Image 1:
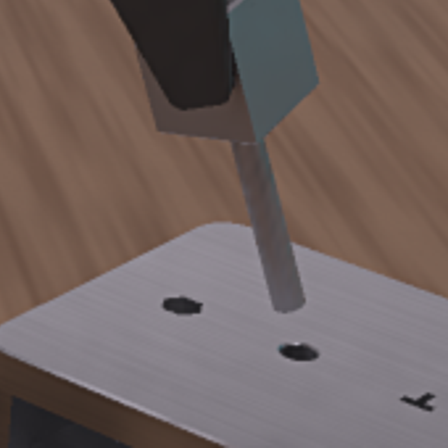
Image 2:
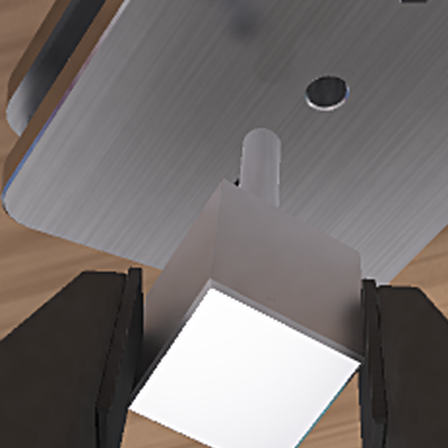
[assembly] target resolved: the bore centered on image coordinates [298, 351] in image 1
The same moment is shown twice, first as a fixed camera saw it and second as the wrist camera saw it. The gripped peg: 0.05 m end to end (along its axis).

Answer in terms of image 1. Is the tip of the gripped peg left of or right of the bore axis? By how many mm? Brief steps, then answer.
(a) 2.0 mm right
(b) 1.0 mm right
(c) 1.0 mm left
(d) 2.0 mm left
Tip at (289,303), bore at (298,351)
Gap along the axis ≈ 11.7 mm
Pushed straight in, it lands at (281,381)
Its miss has a component of 14.3 px left
Scale that way ≈ 7.18 px/mm
Offset = 14.3 / 7.18 = 2.0 mm
Final answer: d

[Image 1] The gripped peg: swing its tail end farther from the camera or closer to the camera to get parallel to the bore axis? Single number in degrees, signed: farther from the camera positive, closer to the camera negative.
+8

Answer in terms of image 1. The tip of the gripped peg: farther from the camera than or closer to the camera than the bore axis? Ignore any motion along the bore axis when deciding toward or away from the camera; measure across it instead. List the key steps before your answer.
Image 1: tip at (289,303), bore at (298,351)
Image 2: tip at (261,145), bore at (327,93)
Let g be the gap along the axis, d the offset away from image 1's camera, and s the offset to the right in image 1
s ≈ -2.0 mm
In image 1 it looks 6.3 mm out along the axis: 0.9 g + 0.43 d = 6.3
In image 2 it looks -9.3 mm across the axis (right is positive): 0.98 d - 0.22 s = -9.3
Solving: g = 11.7 mm, d = -9.9 mm
Final answer: Closer
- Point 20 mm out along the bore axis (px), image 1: (311,220)
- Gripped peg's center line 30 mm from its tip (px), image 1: (240,113)
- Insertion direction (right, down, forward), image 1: [-0.06, 0.97, 0.22]
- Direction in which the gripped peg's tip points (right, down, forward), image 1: [0.25, 0.92, 0.30]
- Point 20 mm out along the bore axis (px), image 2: (348,199)
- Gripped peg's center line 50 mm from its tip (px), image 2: (243,384)
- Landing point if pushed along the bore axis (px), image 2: (253,84)

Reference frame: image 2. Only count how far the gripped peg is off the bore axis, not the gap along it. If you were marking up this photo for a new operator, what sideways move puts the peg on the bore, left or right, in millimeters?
Right, 9.5 mm

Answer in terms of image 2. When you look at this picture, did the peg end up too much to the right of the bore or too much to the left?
left
